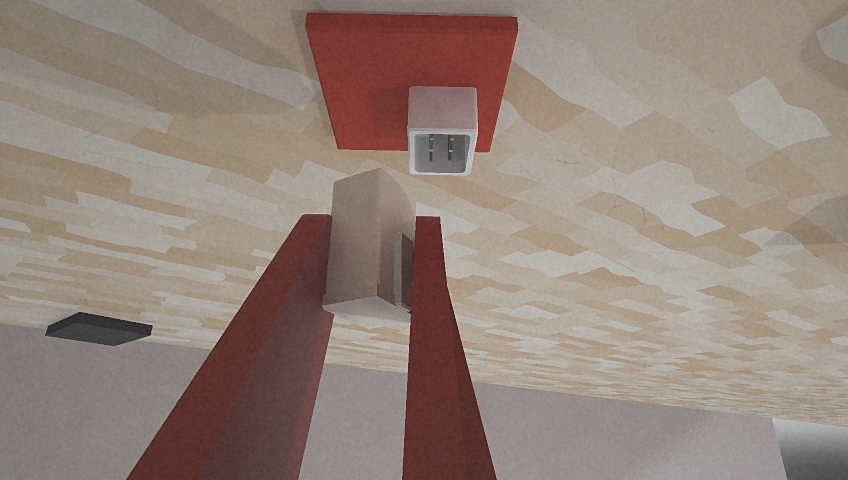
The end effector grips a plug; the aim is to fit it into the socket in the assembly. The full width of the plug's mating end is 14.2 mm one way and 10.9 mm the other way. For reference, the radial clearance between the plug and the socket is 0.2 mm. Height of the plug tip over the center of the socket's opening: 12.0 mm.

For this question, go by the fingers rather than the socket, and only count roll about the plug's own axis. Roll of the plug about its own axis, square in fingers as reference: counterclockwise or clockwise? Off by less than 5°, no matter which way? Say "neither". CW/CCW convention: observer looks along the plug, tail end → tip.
counterclockwise

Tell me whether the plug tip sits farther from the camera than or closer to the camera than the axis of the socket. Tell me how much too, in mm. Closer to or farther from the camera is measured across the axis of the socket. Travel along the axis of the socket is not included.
closer, 4.5 mm

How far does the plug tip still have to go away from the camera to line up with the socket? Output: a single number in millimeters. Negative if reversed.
4.5

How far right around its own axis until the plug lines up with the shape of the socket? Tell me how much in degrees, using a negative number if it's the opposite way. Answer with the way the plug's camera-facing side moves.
27

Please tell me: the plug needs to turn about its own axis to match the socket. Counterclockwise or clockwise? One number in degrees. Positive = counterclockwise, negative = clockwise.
-27

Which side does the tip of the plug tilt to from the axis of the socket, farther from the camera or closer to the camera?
farther

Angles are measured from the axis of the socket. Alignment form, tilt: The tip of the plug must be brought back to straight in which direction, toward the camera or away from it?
The tip must be brought back 2° toward the camera.

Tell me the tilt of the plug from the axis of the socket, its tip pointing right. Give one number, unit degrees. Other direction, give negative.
-2

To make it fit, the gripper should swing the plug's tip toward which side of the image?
Right
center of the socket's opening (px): x=441, y=154
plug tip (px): x=376, y=191
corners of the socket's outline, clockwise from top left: x=414, y=133, x=471, y=134, x=464, y=173, x=414, y=172
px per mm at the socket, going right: 4.7
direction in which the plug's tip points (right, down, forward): [-0.02, -0.90, 0.43]
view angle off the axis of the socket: 57°
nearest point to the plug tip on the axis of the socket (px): x=441, y=204
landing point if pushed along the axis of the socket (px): x=379, y=140
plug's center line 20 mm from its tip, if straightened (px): x=369, y=290
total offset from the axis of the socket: 13.7 mm
